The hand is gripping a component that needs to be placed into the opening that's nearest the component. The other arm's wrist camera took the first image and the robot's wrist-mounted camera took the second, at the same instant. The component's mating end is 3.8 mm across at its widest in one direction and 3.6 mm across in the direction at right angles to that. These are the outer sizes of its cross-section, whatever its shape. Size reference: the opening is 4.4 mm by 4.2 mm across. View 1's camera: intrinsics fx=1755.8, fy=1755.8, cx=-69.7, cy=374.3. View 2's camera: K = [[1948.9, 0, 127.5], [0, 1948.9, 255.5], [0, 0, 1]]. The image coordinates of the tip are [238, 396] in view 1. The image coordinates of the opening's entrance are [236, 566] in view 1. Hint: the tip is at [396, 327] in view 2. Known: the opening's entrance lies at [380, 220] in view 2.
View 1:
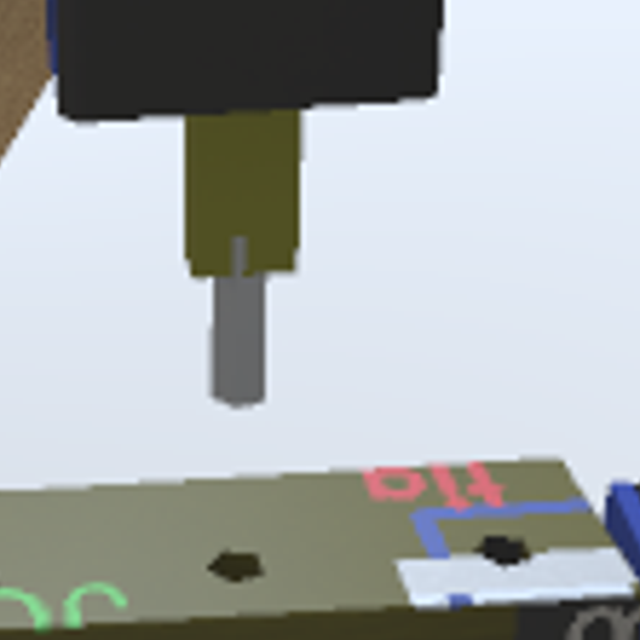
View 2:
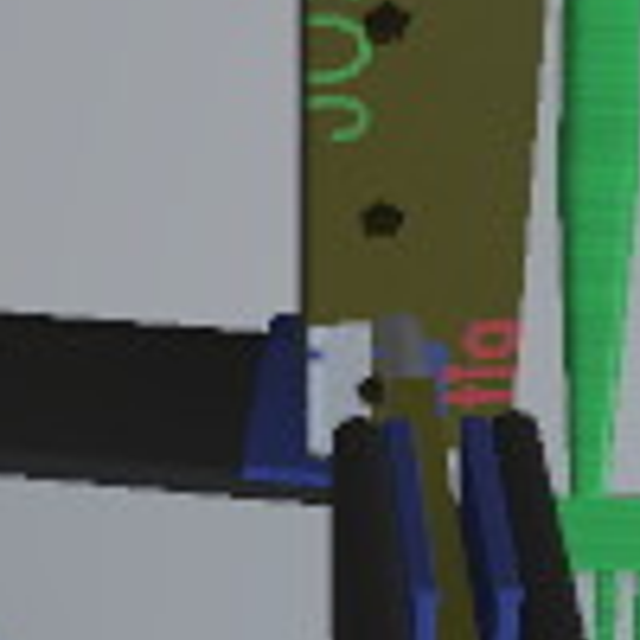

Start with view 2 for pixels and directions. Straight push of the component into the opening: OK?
Yes. It's lined up and straight, so push it straight in.

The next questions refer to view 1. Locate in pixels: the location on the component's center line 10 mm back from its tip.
[240, 270]

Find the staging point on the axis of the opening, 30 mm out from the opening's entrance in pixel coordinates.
[241, 199]

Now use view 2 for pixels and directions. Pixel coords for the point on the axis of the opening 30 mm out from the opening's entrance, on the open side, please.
[416, 455]

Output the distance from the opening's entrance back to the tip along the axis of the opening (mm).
15

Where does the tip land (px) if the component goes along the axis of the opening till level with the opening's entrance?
[380, 220]

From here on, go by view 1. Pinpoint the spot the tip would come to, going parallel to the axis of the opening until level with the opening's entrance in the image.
[236, 566]

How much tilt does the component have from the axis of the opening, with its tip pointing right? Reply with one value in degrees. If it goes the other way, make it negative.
0
